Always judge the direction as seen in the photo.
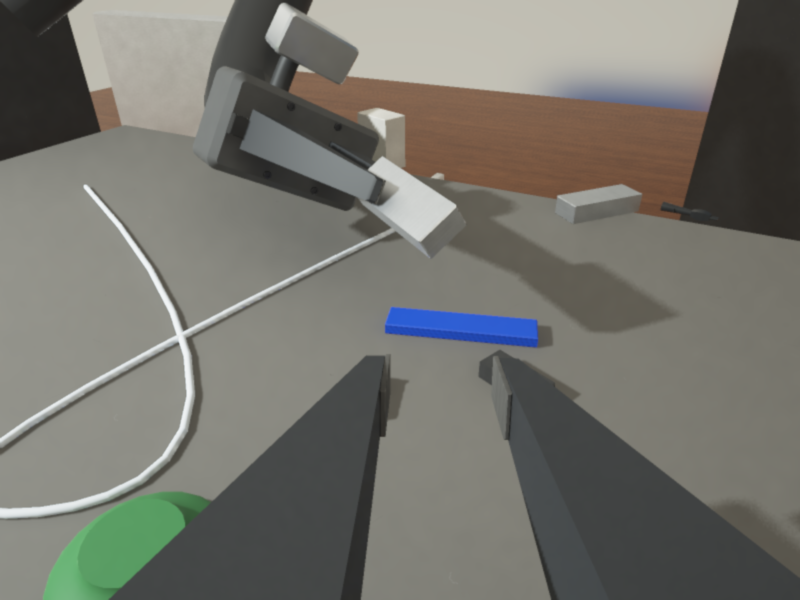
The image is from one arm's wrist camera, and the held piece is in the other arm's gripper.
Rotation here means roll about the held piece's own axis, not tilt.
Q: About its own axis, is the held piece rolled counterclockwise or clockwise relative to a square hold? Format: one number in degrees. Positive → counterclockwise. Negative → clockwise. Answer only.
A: -27

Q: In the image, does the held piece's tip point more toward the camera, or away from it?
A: Toward
